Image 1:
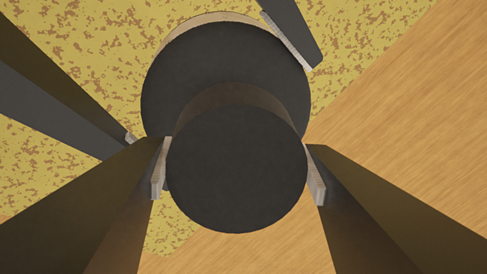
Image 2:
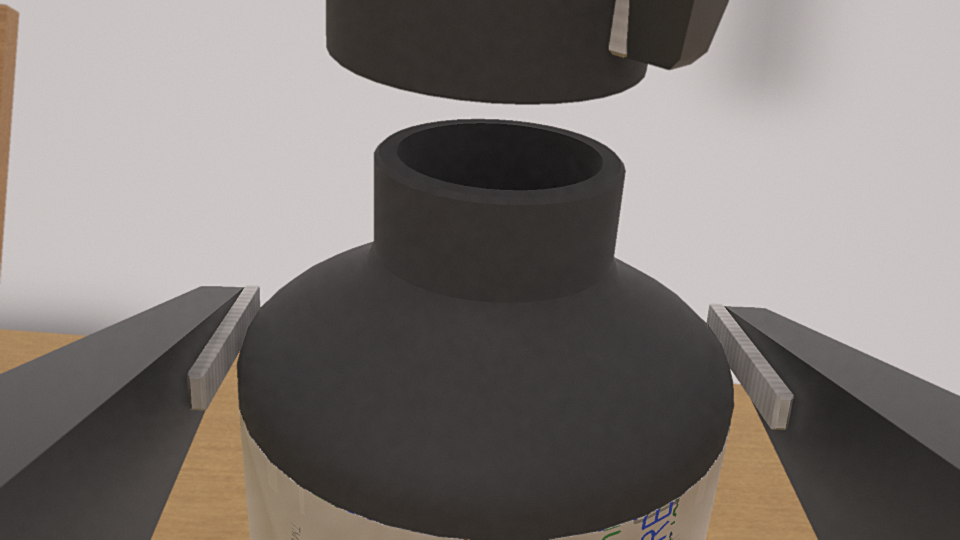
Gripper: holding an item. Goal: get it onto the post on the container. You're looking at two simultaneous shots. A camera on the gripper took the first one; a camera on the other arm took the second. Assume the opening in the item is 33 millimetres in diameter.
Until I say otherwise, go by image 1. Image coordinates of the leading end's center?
[234, 141]

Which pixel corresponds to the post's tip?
[232, 137]

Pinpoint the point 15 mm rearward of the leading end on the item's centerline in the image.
[236, 161]

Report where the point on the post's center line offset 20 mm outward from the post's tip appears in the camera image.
[237, 163]

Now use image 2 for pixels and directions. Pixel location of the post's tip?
[500, 153]

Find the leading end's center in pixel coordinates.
[487, 53]

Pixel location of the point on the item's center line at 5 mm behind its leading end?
[490, 9]

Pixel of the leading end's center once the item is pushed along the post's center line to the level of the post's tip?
[481, 161]

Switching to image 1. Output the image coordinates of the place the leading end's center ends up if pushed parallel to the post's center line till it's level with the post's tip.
[231, 125]

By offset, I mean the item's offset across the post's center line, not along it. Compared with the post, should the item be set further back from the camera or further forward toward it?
Further back

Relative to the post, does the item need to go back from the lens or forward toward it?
Back from the lens, 4 mm.

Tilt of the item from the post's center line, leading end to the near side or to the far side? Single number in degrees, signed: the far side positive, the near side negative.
2

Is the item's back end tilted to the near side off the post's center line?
yes

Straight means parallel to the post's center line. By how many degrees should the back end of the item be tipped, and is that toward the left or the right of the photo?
3°, toward the right.

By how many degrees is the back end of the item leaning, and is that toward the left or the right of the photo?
3°, toward the left.

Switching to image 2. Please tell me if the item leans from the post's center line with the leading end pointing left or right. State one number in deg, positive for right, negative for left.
-1
